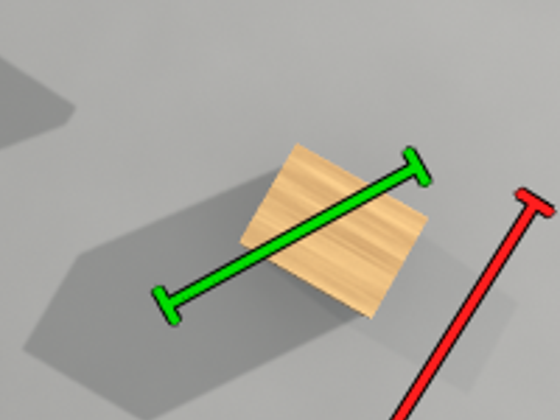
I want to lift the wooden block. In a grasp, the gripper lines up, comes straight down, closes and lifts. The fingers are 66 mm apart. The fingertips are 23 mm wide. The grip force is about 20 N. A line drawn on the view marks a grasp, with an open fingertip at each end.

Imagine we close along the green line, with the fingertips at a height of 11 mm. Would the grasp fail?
No.
